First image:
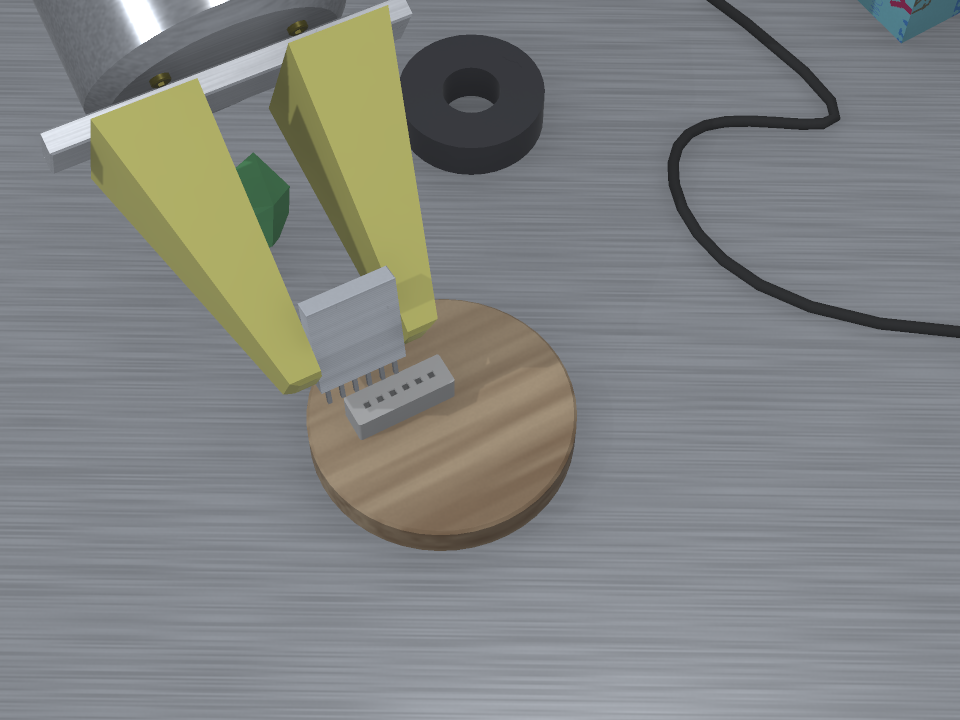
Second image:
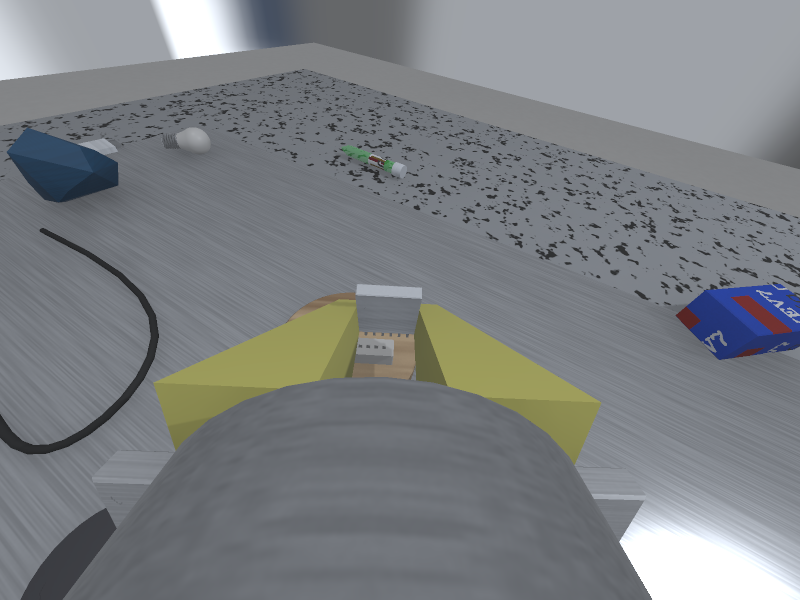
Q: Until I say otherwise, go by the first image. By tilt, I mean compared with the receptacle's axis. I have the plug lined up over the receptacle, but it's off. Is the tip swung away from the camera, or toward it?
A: Toward the camera.
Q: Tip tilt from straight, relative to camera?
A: 10° toward the camera.
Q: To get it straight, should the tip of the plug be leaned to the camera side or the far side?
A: Lean it 10° to the far side.
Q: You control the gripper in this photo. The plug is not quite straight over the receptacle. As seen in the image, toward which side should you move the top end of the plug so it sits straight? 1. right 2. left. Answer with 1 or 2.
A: 1
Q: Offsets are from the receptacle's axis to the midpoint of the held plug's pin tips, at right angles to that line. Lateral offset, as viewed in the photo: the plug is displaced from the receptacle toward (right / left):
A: Left
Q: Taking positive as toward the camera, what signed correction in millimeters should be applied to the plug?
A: -4 mm
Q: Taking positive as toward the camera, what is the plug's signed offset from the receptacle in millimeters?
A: +4 mm
